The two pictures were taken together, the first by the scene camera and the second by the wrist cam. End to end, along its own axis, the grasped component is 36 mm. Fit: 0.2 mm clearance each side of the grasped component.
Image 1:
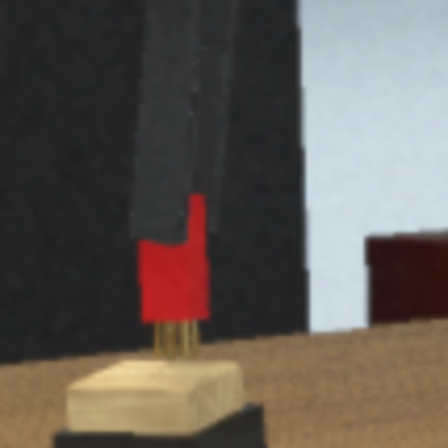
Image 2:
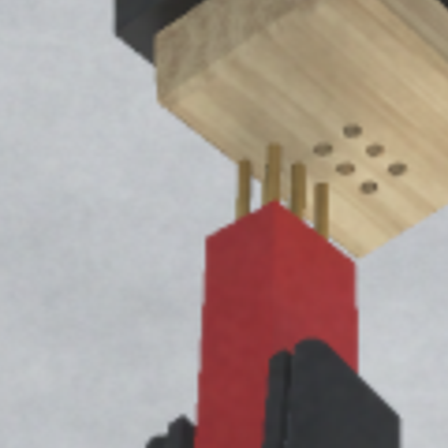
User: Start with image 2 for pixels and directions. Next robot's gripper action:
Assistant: Tilt the grasped component's rear end 4.9 degrees to the right and 2.9 degrees nearer to the camera, pivoting on its tip. Move the grasped component 7.3 mm to the right and 0.8 mm further from the camera. Then slide it straight in.
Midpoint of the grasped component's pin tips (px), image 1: (177, 358)
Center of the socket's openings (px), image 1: (145, 371)
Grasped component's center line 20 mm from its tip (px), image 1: (173, 266)
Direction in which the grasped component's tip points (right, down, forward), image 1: [0.04, 1.00, 0.01]
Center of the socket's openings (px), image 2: (360, 161)
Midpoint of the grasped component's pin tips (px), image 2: (283, 175)
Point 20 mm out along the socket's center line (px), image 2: (382, 327)
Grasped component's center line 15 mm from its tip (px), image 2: (281, 307)
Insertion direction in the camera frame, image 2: [-0.11, -0.59, 0.80]
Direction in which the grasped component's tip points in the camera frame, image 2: [-0.02, -0.64, 0.77]
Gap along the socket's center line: 1.5 mm
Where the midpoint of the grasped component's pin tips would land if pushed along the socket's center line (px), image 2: (282, 164)
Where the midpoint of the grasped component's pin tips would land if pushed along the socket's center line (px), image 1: (177, 365)
